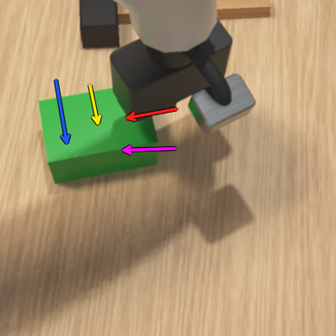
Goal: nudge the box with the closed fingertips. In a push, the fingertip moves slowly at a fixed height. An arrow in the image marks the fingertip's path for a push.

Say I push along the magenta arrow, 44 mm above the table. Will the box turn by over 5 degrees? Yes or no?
Yes
